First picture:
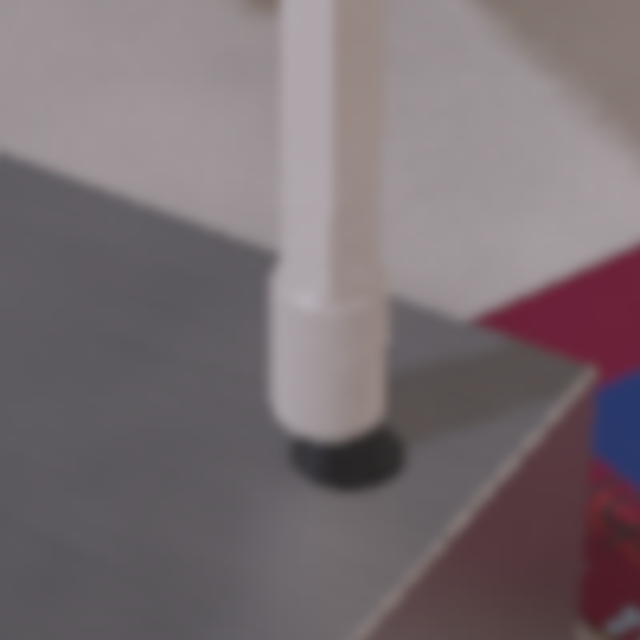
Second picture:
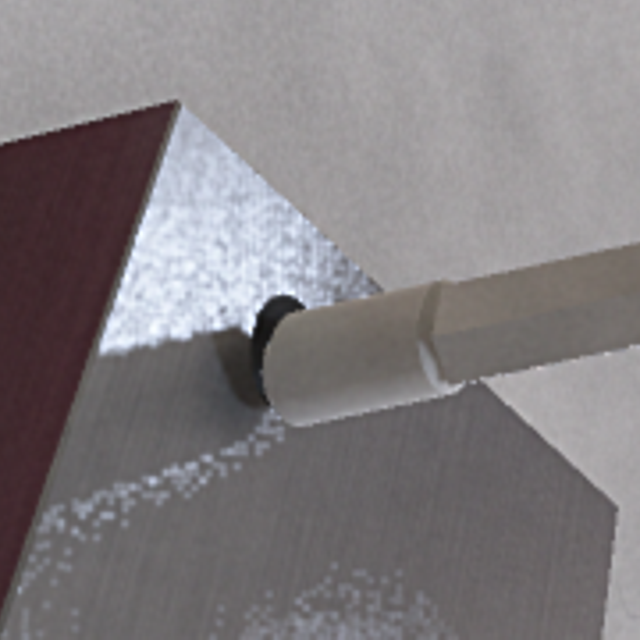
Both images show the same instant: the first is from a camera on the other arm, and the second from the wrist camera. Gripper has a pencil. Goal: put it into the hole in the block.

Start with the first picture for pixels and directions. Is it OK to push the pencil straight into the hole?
No. Shift the pencil 1.5 mm to the right and 2.4 mm nearer to the camera. Then guide it straight in.
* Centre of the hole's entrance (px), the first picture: (348, 454)
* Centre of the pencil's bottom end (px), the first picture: (328, 414)
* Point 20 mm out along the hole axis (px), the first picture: (357, 229)
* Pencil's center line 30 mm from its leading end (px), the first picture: (332, 70)
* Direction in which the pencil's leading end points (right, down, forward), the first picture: [0.01, 0.74, 0.67]
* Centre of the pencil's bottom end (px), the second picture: (286, 371)
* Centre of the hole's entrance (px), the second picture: (285, 352)
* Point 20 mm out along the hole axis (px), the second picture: (537, 292)
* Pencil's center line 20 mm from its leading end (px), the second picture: (546, 314)
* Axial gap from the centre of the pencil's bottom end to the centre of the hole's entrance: 1.6 mm
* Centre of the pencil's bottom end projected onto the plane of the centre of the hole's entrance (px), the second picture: (266, 376)
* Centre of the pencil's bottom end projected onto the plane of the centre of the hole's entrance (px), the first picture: (328, 432)
